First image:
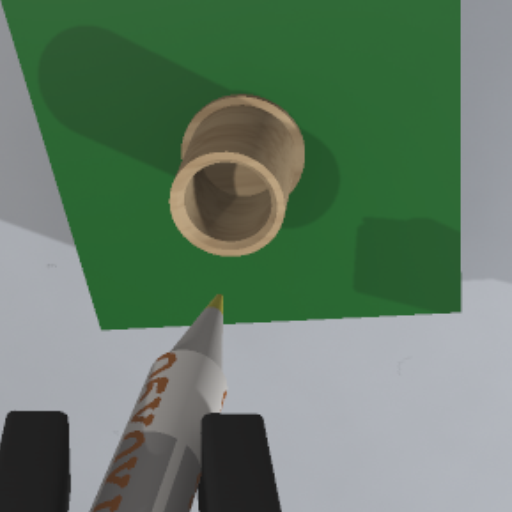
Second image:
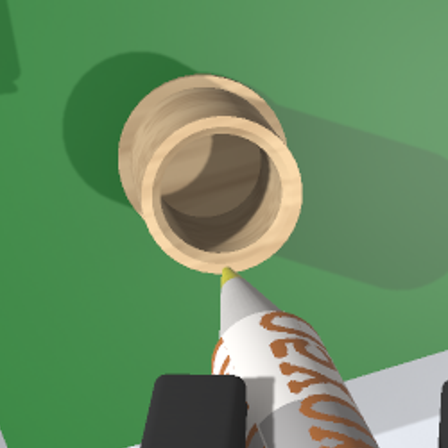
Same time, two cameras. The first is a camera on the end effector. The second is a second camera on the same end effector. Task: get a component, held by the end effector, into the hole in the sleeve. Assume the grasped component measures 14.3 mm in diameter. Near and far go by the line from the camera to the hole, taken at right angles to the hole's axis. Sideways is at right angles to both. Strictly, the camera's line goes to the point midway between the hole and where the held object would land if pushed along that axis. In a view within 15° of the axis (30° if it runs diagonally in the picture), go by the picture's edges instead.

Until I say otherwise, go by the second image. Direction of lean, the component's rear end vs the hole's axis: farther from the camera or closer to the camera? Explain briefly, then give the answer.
If it were straight, the component would be seen about 20° from end-on
It's seen about 24° from end-on
Its rear end leans 24 - 20 = 4° farther from the camera, so its leading end points closer to the camera
Answer: Farther
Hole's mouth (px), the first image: (226, 206)
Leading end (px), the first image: (219, 297)
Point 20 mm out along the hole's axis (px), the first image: (211, 252)
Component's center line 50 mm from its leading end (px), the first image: (162, 452)
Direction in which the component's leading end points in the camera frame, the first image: [0.25, -0.61, 0.75]
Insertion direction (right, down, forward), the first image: [0.23, -0.67, 0.71]
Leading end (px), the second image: (227, 271)
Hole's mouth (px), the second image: (222, 196)
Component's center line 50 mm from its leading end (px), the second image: (302, 440)
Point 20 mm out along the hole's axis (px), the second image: (240, 231)
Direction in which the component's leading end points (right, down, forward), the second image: [-0.24, -0.46, 0.85]
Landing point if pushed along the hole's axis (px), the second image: (196, 202)
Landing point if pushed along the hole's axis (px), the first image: (245, 206)
